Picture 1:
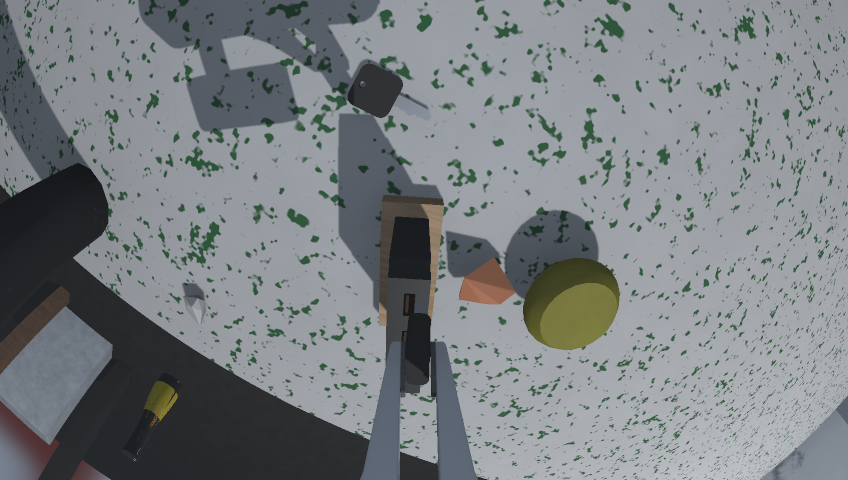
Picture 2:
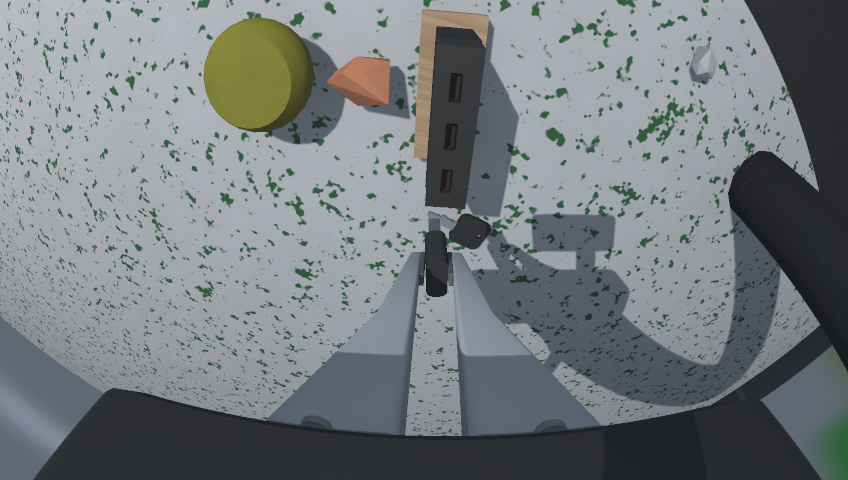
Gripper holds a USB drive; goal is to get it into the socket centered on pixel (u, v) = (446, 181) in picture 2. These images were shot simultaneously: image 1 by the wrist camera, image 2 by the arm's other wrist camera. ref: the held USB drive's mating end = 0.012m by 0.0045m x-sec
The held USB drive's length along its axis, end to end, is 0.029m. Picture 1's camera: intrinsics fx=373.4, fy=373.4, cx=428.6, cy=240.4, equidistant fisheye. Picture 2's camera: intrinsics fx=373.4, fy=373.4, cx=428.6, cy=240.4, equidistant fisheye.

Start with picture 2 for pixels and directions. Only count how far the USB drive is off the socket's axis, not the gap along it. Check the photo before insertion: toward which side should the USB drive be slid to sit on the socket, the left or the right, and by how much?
The right, 5.4 mm
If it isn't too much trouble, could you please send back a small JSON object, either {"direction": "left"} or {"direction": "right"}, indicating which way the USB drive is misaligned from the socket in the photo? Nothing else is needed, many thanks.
{"direction": "left"}
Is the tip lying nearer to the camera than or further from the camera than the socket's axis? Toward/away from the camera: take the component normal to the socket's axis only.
Further
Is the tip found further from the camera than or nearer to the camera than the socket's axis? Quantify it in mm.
Further, 11.2 mm
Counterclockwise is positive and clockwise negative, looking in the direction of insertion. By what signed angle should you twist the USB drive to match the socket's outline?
-4°
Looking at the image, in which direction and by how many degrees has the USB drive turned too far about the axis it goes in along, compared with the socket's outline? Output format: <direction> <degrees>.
counterclockwise 4
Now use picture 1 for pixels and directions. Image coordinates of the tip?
(421, 313)
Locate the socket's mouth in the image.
(409, 305)
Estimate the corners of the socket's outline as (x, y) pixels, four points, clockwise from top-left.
(404, 293), (415, 294), (413, 316), (402, 315)
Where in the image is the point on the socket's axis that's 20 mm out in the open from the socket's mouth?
(408, 333)
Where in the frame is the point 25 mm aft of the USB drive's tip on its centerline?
(417, 357)
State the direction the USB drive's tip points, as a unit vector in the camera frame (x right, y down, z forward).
[0.02, -0.42, 0.91]
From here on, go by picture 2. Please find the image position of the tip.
(434, 229)
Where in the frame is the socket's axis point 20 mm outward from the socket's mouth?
(447, 205)
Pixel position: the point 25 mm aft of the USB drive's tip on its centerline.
(436, 271)
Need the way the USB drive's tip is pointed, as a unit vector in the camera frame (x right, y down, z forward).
[-0.02, -0.64, 0.77]
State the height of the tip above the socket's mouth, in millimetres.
21.0 mm
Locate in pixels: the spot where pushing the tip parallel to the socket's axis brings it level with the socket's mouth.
(434, 202)
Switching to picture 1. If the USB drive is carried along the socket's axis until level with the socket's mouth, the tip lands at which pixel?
(420, 284)
